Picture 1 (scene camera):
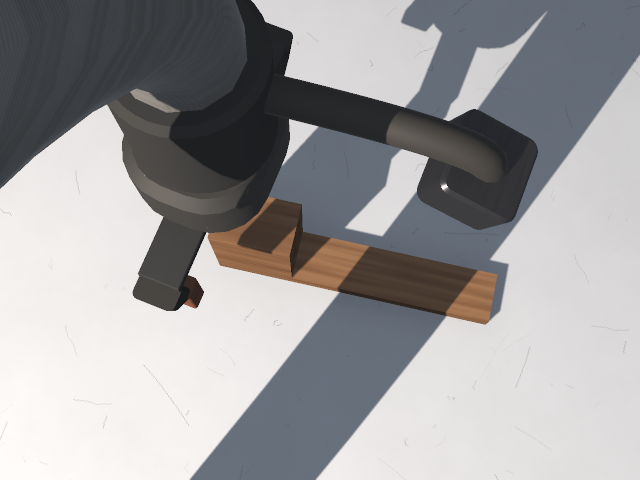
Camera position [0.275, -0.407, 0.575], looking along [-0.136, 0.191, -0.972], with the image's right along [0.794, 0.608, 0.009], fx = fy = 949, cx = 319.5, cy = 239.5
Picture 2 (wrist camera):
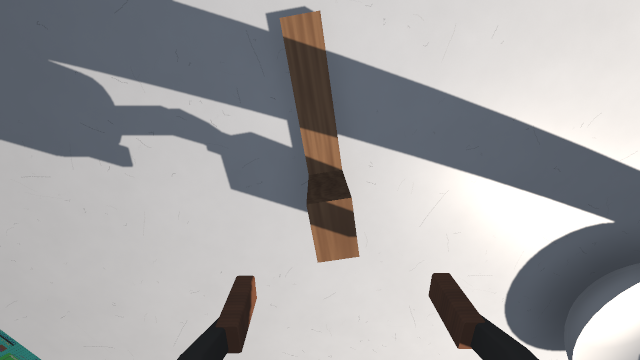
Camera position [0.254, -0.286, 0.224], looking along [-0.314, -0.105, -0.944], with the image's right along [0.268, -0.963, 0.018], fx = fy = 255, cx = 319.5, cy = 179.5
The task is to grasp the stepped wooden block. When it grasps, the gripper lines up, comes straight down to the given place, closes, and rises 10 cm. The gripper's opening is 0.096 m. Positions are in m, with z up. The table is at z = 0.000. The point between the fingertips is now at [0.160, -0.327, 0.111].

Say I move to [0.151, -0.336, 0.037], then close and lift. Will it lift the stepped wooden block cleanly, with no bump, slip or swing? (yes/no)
yes
